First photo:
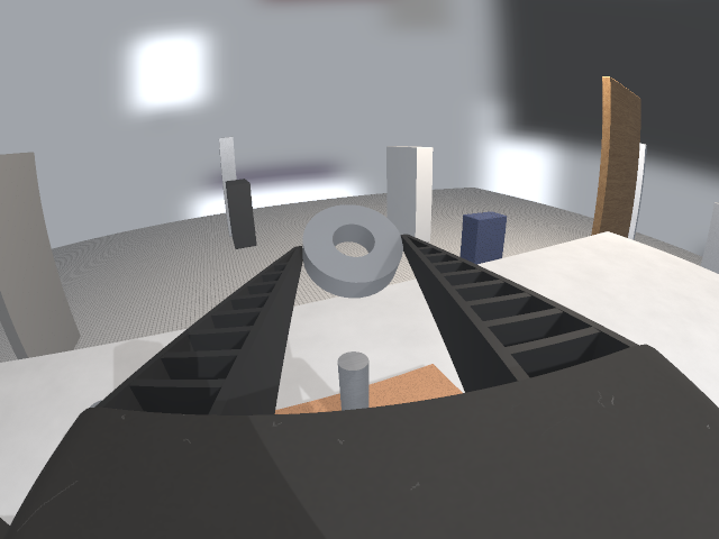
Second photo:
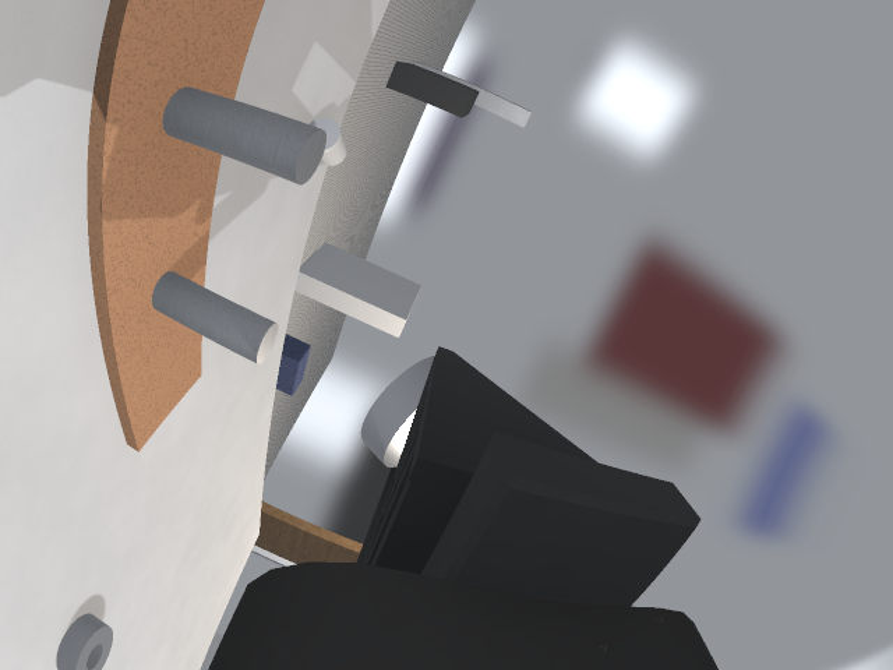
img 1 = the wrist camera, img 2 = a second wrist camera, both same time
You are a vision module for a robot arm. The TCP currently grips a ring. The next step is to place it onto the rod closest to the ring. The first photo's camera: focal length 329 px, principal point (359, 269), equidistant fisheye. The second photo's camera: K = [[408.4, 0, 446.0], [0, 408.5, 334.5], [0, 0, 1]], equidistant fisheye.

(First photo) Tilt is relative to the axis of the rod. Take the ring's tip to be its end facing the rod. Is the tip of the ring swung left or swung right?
It's swung left.
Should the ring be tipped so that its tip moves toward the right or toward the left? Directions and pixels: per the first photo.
Its tip should move toward the right.
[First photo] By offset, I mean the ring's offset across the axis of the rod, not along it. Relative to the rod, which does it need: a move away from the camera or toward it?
toward
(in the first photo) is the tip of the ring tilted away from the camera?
yes
